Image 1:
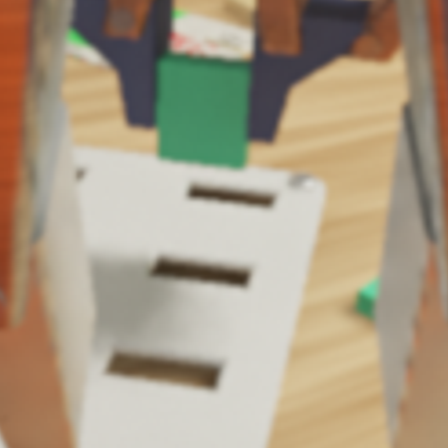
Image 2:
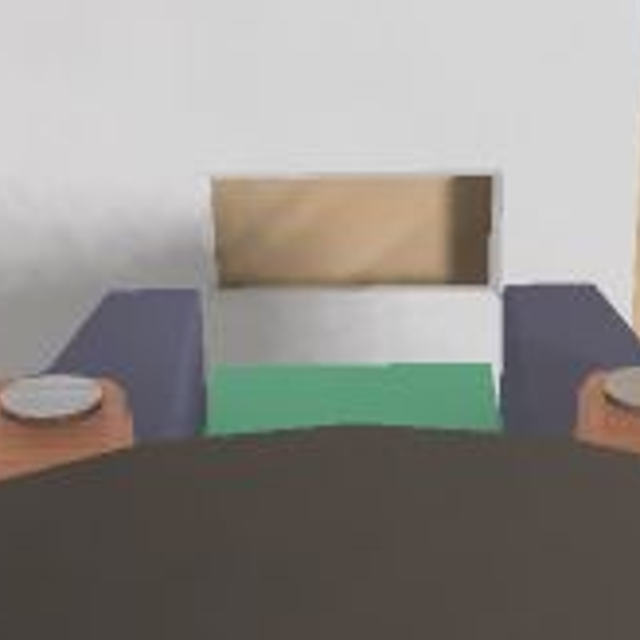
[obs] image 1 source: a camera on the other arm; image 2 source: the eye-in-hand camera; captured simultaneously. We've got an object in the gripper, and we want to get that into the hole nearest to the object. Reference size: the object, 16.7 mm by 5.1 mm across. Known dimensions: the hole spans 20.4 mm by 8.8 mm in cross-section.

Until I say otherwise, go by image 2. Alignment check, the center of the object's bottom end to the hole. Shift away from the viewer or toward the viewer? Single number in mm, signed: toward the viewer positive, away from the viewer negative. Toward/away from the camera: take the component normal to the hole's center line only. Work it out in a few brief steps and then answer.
Image 2: leading end at (353, 397), hole at (352, 238)
Image 1: leading end at (202, 162), hole at (200, 269)
Let g be the gap along the axis, d the offset away from image 2's camera, and s the offset to the right in image 2
s ≈ -0.1 mm
In image 2 it looks 9.7 mm out along the axis: 0.34 g + 0.94 d = 9.7
In image 1 it looks 20.0 mm out along the axis: 0.85 g - 0.52 d - 0.09 s = 20.0
Solving: g = 24.4 mm, d = 1.5 mm
Answer: 1.5
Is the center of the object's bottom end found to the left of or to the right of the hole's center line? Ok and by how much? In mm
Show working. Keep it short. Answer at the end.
Leading end at (353, 397), hole at (352, 238)
Gap along the axis ≈ 24.5 mm
Pushed straight in, it lands at (351, 259)
Its miss has a component of 1.7 px to the left
Scale that way ≈ 13.7 px/mm
Offset = 1.7 / 13.7 = 0.1 mm
Answer: Left, 0.1 mm
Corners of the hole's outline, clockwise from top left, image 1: (155, 251), (254, 264), (247, 287), (145, 273)
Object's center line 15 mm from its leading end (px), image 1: (206, 88)
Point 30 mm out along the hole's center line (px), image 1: (206, 132)
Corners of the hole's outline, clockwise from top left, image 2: (209, 183), (493, 178), (491, 293), (215, 297)
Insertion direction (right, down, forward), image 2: [-0.01, -0.45, 0.89]
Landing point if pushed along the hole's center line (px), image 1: (198, 273)
